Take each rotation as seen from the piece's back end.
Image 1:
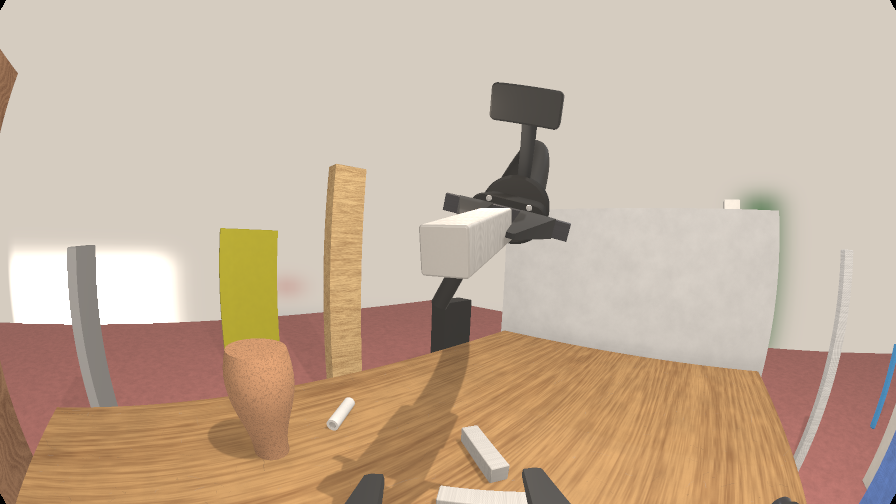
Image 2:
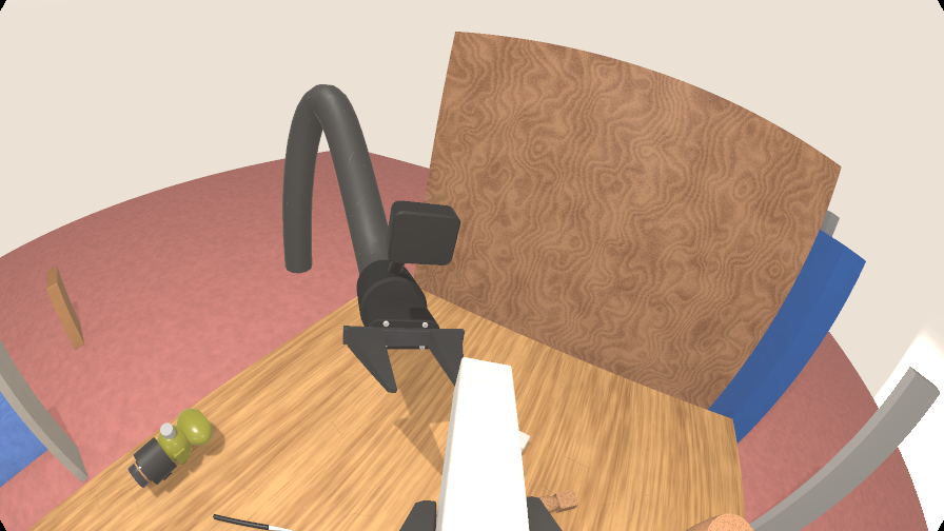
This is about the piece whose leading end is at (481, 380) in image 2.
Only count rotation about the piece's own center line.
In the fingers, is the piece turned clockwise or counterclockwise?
clockwise
